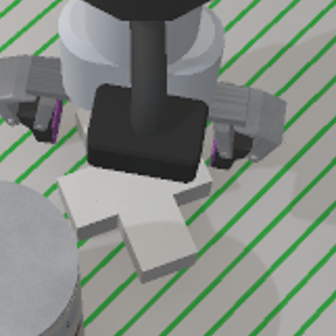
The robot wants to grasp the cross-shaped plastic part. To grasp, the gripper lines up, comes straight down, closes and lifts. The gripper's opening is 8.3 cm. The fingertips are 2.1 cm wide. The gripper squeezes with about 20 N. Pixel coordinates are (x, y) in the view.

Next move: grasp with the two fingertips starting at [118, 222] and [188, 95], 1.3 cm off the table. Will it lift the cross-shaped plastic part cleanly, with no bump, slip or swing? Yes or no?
No
